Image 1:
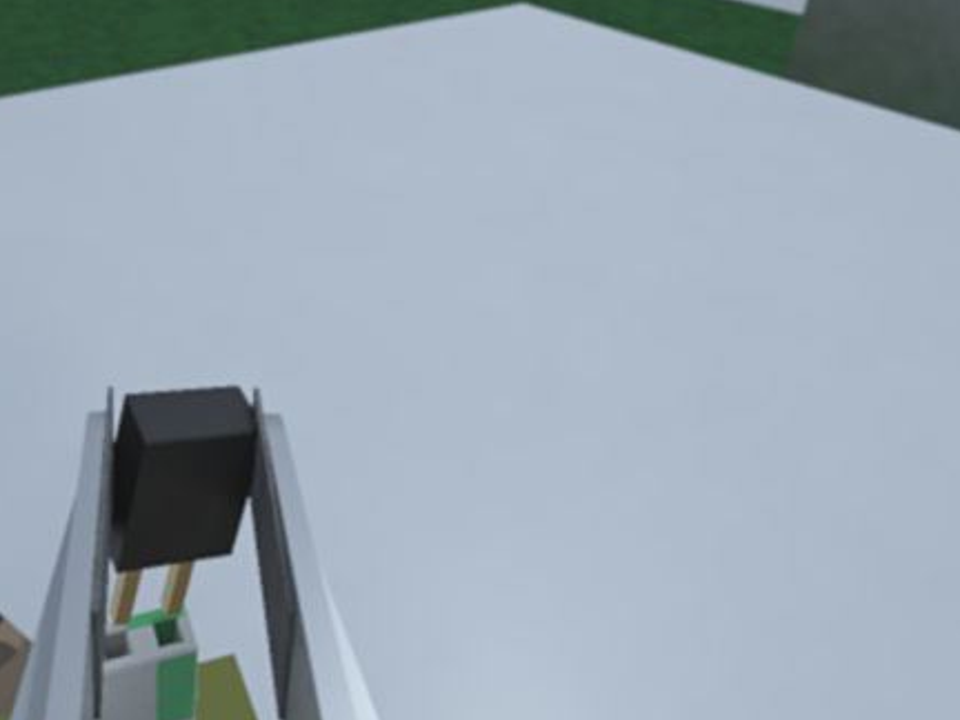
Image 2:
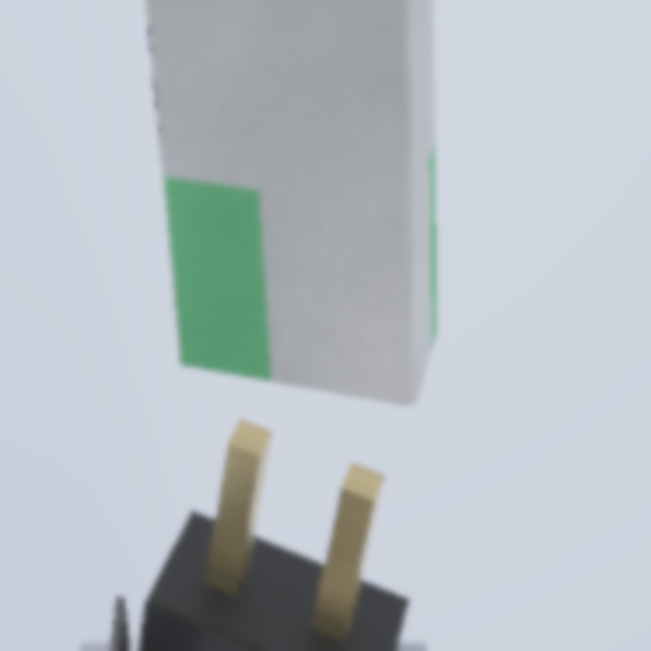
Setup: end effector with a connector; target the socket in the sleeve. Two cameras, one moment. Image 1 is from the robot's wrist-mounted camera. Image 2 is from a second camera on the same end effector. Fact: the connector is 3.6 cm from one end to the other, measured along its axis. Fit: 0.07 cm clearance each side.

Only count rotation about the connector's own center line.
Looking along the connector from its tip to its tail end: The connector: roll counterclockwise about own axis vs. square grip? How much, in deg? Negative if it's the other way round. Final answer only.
-19
